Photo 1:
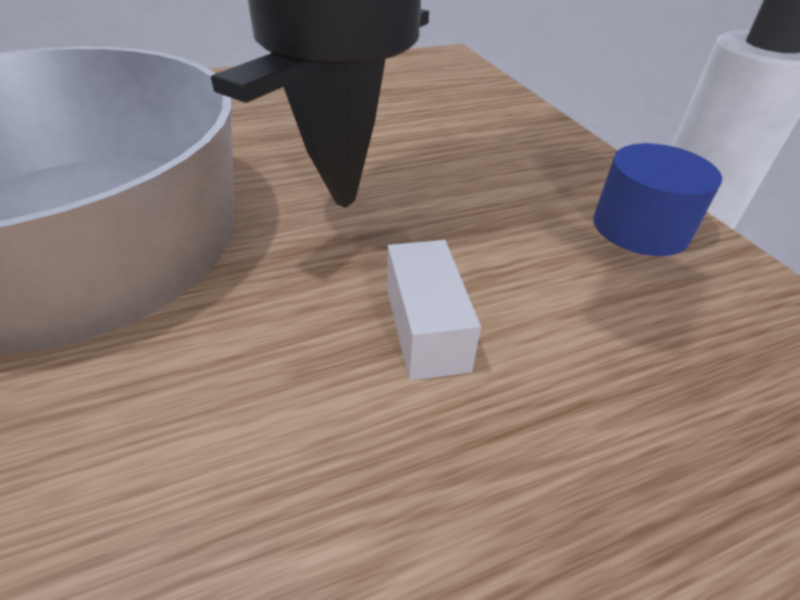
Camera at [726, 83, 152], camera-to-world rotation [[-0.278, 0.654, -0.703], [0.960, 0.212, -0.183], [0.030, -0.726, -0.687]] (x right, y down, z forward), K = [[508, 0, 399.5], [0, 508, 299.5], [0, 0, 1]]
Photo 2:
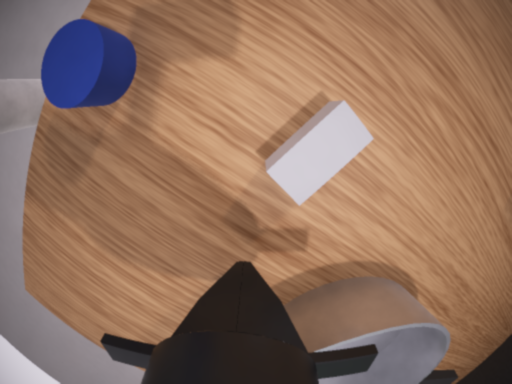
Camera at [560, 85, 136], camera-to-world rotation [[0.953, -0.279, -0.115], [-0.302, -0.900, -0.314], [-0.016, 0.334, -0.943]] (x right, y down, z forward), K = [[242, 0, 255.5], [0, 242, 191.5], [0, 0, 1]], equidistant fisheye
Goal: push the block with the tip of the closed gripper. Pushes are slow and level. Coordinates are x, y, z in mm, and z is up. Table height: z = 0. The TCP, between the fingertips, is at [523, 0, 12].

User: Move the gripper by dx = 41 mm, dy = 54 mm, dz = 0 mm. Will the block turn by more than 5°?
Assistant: Yes.

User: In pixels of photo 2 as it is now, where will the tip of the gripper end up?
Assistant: [284, 164]

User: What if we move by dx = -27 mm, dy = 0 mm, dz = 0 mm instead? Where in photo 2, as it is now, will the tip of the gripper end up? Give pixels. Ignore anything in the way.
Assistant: [205, 272]

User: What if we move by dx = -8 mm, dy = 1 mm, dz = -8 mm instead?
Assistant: [232, 258]
